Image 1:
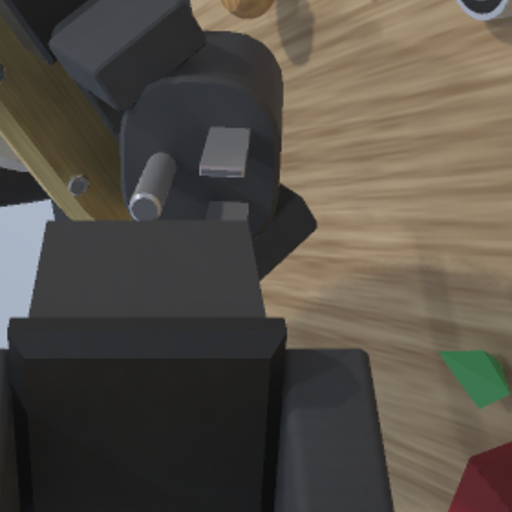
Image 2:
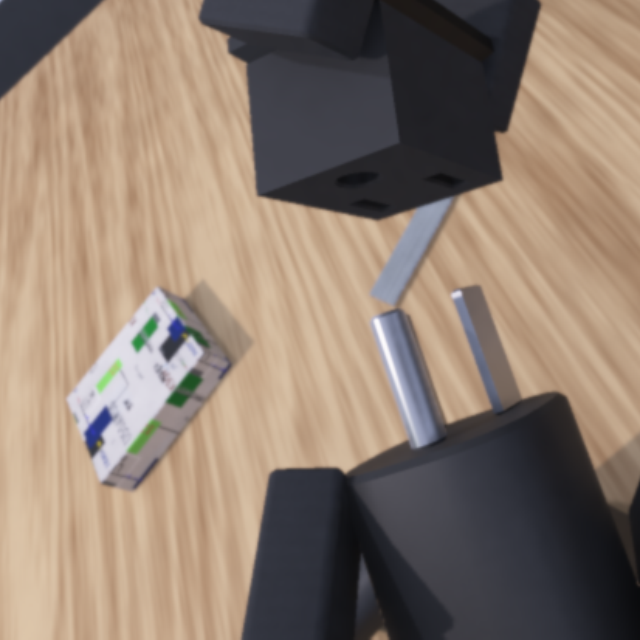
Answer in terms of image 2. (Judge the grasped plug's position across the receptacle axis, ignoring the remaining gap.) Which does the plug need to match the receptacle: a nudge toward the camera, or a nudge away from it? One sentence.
It needs a nudge toward the camera.

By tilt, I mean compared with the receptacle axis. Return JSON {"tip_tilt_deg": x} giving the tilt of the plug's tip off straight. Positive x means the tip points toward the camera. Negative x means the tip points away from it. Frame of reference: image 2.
{"tip_tilt_deg": 3.7}

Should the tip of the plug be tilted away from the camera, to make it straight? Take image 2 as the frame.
Yes

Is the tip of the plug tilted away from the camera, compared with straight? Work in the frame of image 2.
No

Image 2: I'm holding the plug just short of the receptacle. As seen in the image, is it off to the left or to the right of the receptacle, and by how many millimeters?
To the right, 0.9 mm

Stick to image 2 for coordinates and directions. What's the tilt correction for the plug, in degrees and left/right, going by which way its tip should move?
11.4° right

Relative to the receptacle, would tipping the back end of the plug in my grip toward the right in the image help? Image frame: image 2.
No

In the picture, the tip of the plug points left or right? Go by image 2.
left
